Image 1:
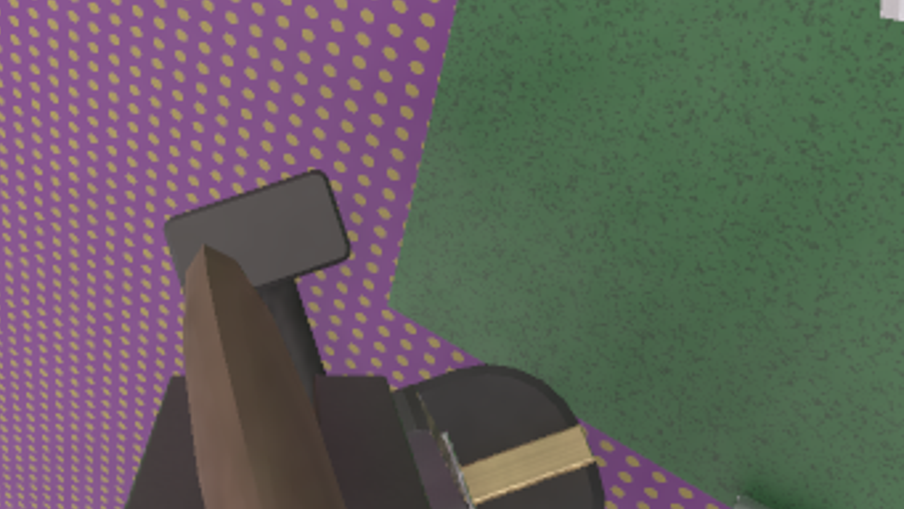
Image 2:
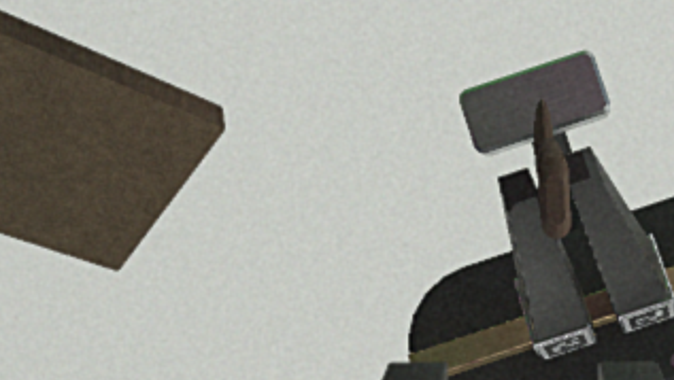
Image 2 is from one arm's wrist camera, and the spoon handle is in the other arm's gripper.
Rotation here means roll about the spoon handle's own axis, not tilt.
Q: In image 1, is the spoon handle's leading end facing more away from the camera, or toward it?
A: Away
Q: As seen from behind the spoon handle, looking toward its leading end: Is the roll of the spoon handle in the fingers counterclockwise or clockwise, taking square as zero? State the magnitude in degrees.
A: Counterclockwise, 16°
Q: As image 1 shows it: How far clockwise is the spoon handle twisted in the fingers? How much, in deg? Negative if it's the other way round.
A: -16
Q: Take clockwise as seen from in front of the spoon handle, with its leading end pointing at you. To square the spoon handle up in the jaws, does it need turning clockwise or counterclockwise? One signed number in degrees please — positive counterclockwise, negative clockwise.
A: 16
